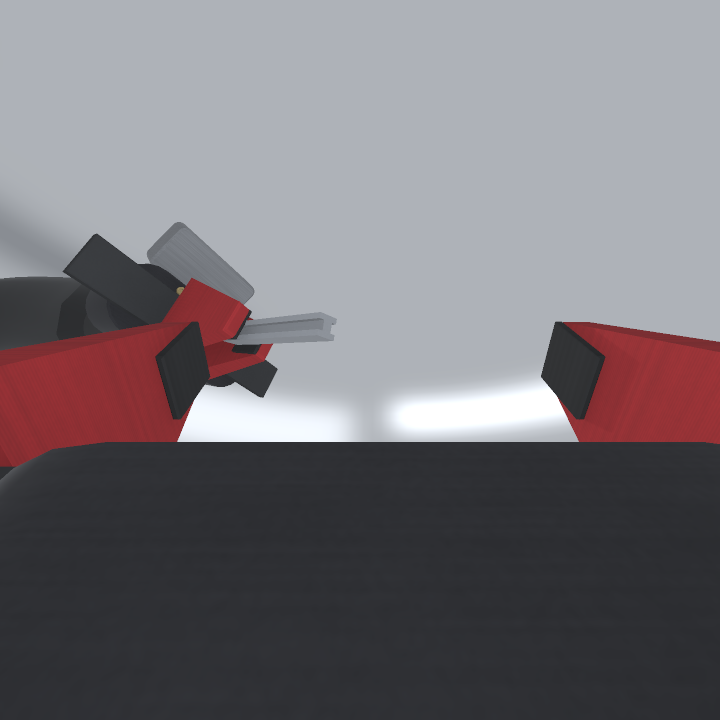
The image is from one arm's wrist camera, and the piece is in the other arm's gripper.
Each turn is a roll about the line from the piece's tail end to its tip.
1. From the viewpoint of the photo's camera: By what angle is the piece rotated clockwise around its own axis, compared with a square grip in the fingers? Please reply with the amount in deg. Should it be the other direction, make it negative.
-19

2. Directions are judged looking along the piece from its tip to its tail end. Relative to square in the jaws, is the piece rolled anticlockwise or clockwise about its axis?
Anticlockwise

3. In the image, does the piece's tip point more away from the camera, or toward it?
Toward
